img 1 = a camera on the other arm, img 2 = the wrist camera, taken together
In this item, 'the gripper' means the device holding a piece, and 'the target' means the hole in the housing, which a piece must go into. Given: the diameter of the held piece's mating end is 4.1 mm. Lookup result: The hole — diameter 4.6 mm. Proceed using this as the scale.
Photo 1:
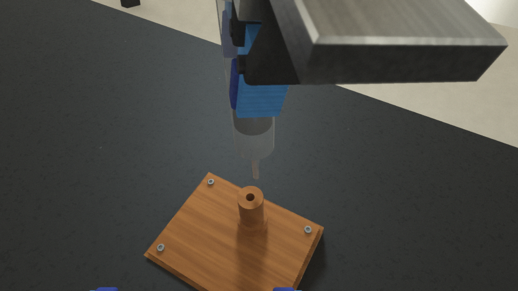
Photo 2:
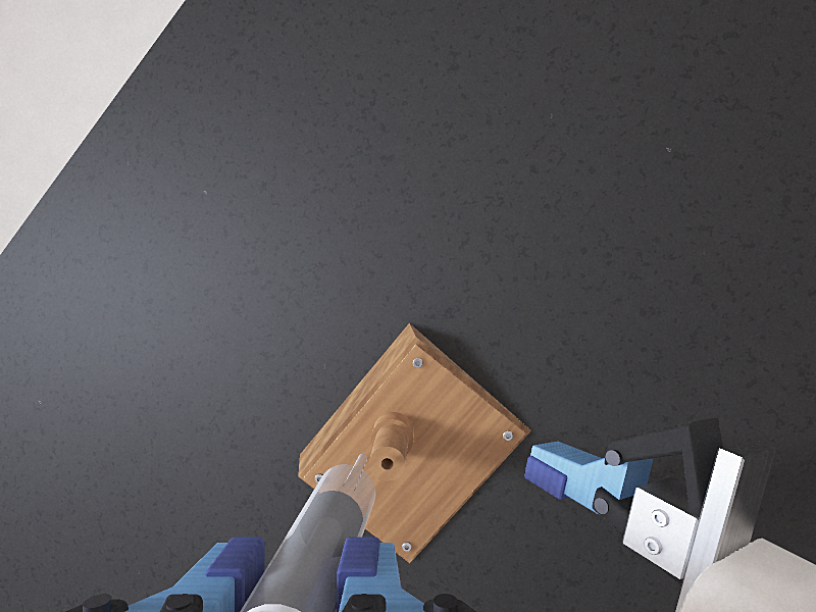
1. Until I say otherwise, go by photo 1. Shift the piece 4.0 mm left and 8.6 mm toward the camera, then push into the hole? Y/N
No. Tilt the piece's back end 4 degrees toward the camera, pivoting on its tip. Then make that move, and slide it straight in.
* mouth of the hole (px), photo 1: [250, 197]
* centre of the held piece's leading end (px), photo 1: [256, 176]
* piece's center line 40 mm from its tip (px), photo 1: [252, 120]
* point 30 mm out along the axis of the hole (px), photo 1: [247, 163]
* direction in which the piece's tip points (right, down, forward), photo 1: [0.03, 0.68, 0.73]
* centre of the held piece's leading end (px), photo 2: [363, 457]
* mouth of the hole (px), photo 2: [387, 464]
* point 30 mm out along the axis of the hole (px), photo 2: [378, 507]
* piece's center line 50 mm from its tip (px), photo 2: [323, 540]
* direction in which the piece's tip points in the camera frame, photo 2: [0.12, -0.14, 0.98]
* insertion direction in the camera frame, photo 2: [0.05, -0.15, 0.99]
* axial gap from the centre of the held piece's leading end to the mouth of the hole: 5.6 mm
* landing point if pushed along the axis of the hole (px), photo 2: [365, 451]
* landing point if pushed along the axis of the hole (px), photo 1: [256, 182]
